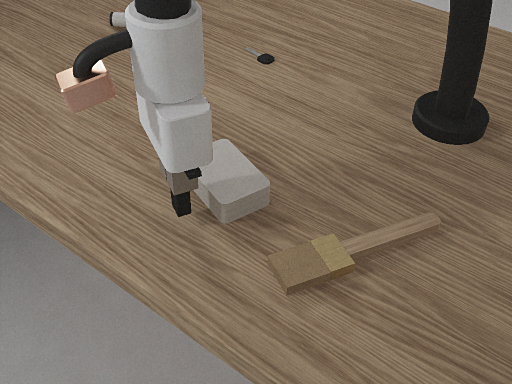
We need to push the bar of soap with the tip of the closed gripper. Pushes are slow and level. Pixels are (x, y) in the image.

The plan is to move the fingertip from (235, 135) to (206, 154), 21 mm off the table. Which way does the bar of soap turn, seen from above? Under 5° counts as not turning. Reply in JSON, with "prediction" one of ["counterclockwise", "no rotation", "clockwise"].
{"prediction": "counterclockwise"}
